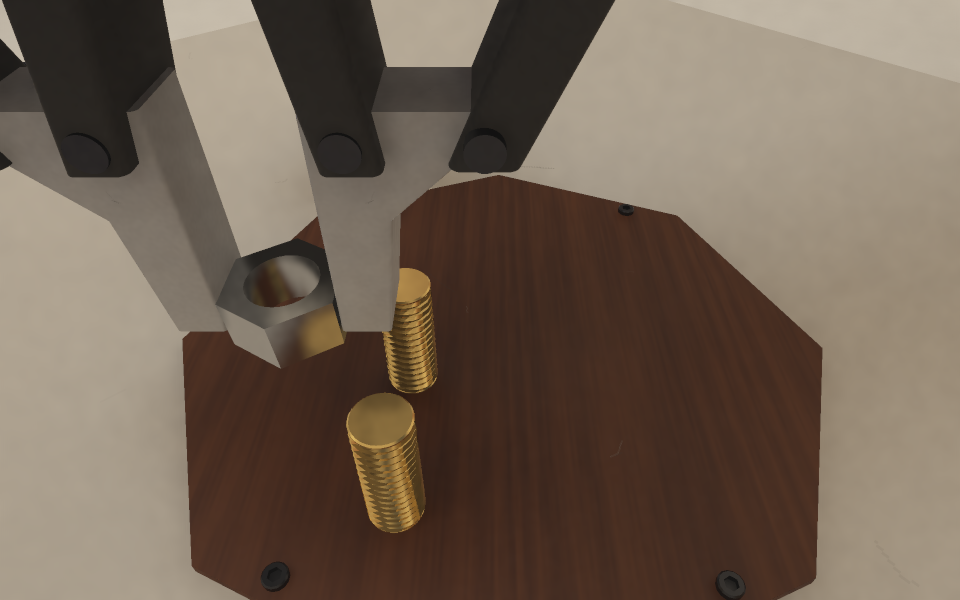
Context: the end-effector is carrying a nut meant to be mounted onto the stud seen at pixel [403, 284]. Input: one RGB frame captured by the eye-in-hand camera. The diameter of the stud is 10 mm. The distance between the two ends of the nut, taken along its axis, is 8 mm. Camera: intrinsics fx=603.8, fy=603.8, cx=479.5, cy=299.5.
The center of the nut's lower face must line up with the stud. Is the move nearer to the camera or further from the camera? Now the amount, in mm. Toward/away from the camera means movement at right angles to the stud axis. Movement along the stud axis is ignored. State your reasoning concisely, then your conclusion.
Leading end at (297, 321), stud at (403, 284)
Gap along the axis ≈ 6.5 mm
Pushed straight on, it lands at (305, 350)
Its miss has a component of 46.8 px nearer to the camera
Scale that way ≈ 4.1 px/mm
Offset = 46.8 / 4.1 = 11.4 mm
So: further, 11.4 mm
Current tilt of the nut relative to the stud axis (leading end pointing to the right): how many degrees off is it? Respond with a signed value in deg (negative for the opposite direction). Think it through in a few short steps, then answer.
Leading end at (297, 321)
10 mm back along its center line: (279, 272)
If it were straight, that would be at (282, 270)
The difference has a component of 3.4 px to the left
At about 7.53 px/mm, that's 3.4 / 7.53 = 0.5 mm
Its rear end leans asin(0.5 / 10) = 3° that way, so its leading end points to the right
So: 3
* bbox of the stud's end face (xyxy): [375, 267, 430, 302]
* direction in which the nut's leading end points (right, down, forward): [0.04, 0.71, 0.71]
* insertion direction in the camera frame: [0.00, 0.73, 0.68]
